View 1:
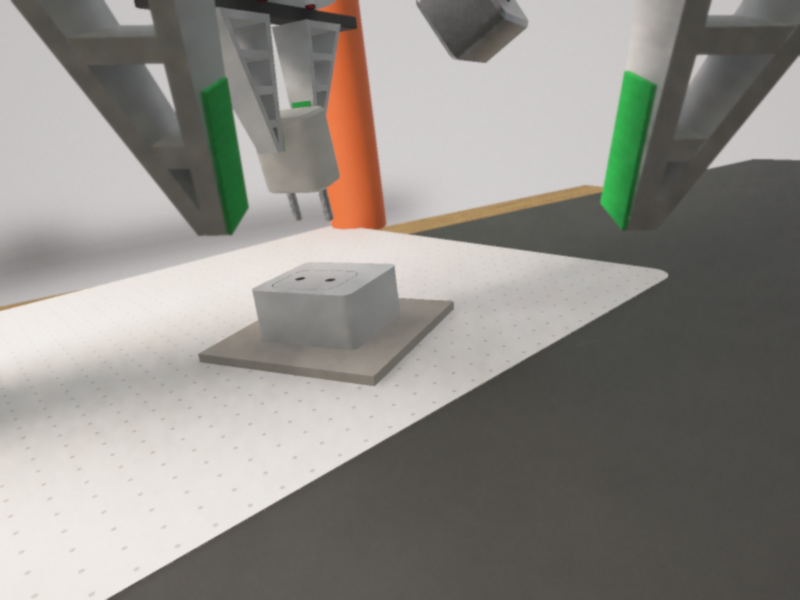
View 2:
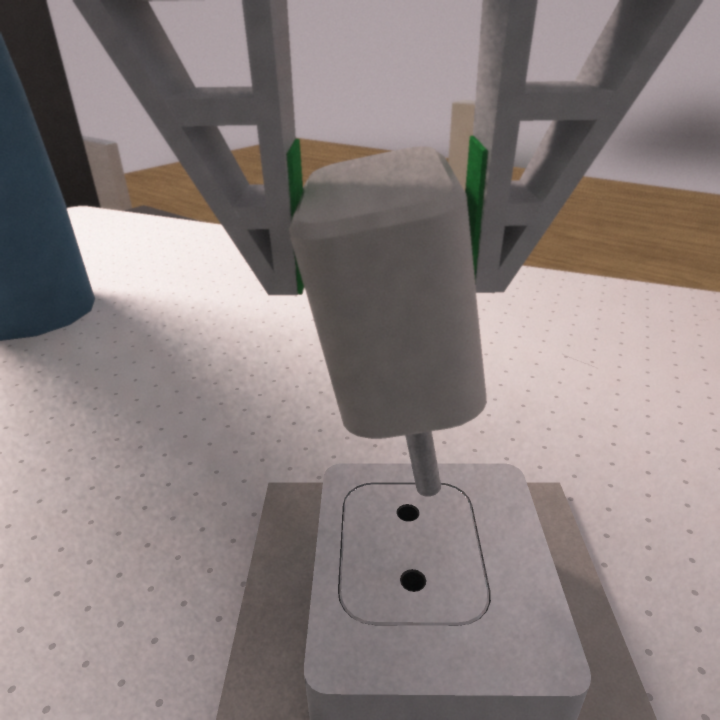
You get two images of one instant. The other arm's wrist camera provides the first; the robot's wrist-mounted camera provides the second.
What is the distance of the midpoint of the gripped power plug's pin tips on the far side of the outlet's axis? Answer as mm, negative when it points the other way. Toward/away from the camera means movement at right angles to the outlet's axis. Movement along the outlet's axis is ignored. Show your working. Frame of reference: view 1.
View 1: tip at [313, 219], outlet at [315, 279]
View 2: tip at [424, 452], outlet at [410, 544]
Let g be the gap along the axis, d the offset away from view 1's camera, and s the offset to the right in view 1
s ≈ 4.3 mm
In view 1 it looks 29.5 mm out along the axis: 0.96 g + 0.27 d = 29.5
In view 2 it looks 1.8 mm across the axis (right is positive): 0.74 d + 0.67 s = 1.8
Solving: g = 31.1 mm, d = -1.5 mm
So: -1.5
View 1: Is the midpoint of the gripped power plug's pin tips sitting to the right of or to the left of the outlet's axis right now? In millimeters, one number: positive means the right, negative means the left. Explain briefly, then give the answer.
Tip at [313, 219], outlet at [315, 279]
Gap along the axis ≈ 31.1 mm
Pushed straight in, it lands at [323, 278]
Its miss has a component of 8.4 px to the right
Scale that way ≈ 1.94 px/mm
Offset = 8.4 / 1.94 = 4.3 mm
So: 4.3
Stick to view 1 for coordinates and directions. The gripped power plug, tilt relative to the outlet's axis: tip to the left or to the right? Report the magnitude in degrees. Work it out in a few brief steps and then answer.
Tip at [313, 219]
50 mm back along its center line: [286, 118]
If it were straight, that would be at [297, 115]
The difference has a component of 10.5 px to the left
At about 2.17 px/mm, that's 10.5 / 2.17 = 4.8 mm
Its tail end leans asin(4.8 / 50) = 6° that way, so its tip points to the right
So: right, 6°
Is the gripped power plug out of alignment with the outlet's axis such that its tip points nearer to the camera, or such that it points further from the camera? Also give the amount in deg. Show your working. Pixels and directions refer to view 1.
If it were straight, the gripped power plug would be seen about 80° from end-on
It's seen about 71° from end-on
Its tail end leans 80 - 71 = 9° nearer to the camera, so its tip points further from the camera
So: further, 9°
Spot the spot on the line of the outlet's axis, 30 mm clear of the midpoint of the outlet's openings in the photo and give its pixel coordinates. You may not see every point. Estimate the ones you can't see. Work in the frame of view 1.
[305, 222]
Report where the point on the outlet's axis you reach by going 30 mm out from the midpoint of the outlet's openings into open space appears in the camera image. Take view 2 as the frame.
[415, 442]
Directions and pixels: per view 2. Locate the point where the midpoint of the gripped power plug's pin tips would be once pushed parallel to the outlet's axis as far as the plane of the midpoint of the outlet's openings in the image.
[417, 560]
